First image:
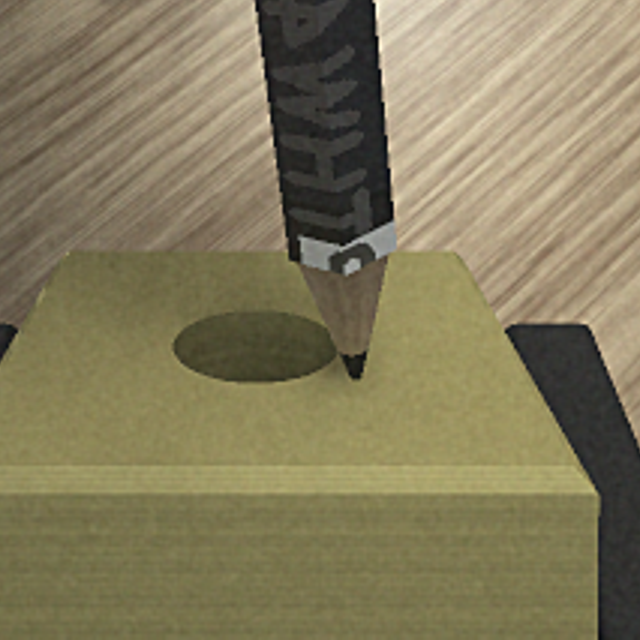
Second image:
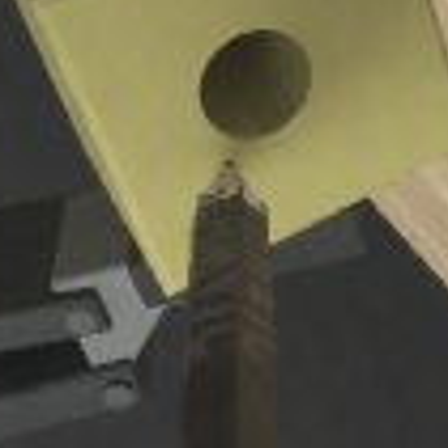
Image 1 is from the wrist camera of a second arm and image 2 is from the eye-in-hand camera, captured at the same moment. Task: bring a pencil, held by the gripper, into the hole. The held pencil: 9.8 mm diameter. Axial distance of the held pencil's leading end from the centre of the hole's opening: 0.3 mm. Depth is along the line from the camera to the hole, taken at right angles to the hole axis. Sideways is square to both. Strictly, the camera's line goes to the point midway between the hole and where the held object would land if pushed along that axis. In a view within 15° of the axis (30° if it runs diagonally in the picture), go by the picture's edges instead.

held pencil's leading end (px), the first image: [356, 376]
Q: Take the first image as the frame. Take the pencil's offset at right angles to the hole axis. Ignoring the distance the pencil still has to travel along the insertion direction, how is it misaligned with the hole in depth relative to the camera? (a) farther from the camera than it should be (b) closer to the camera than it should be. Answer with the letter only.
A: b
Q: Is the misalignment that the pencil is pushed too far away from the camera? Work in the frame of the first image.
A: No
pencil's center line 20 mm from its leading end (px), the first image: [333, 174]
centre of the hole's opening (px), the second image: [256, 85]
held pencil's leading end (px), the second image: [229, 163]
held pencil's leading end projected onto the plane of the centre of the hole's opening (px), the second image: [228, 162]
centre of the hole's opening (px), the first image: [255, 343]
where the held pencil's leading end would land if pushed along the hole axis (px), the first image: [356, 379]
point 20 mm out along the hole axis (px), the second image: [317, 153]
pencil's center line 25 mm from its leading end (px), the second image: [228, 265]
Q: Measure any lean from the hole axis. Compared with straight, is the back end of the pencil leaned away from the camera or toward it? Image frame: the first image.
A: Toward the camera
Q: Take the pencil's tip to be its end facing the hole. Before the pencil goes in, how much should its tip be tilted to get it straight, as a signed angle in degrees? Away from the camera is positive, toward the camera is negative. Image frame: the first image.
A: -18°
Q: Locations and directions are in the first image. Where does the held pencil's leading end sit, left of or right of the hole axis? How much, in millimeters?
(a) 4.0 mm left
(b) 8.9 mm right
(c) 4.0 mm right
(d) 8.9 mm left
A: b
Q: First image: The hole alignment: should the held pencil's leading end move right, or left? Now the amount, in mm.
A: 8.9 mm left
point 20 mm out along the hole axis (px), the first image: [255, 127]
